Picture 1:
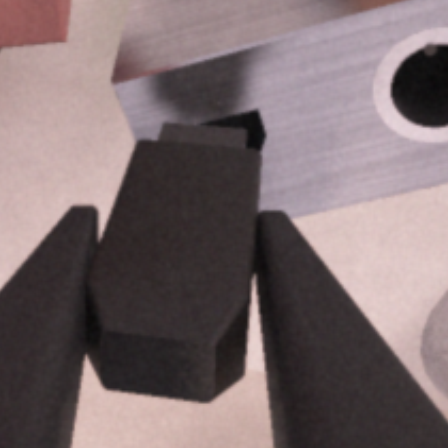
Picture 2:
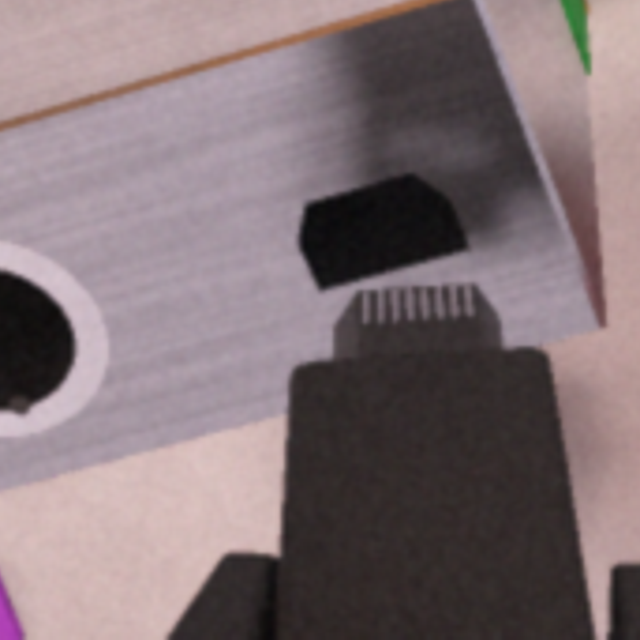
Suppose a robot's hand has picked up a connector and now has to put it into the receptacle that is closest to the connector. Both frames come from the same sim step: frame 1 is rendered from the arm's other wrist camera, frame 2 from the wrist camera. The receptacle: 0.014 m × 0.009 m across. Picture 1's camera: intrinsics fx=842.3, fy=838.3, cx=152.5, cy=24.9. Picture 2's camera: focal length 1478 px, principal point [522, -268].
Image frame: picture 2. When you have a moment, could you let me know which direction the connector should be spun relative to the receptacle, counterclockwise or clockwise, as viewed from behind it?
Counterclockwise
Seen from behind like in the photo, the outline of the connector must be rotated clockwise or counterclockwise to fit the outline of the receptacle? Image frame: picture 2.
counterclockwise
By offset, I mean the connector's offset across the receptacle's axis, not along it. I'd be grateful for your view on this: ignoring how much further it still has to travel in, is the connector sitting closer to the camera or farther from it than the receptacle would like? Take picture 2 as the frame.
farther
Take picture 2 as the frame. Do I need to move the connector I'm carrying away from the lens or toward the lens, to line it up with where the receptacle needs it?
I need to move it toward the lens.
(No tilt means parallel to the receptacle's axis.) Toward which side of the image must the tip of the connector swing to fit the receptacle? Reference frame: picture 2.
Right
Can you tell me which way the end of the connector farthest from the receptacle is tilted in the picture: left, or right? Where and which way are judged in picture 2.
Right
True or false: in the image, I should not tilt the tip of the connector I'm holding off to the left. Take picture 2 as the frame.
True
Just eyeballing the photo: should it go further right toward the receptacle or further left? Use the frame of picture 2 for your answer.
It should go further left.
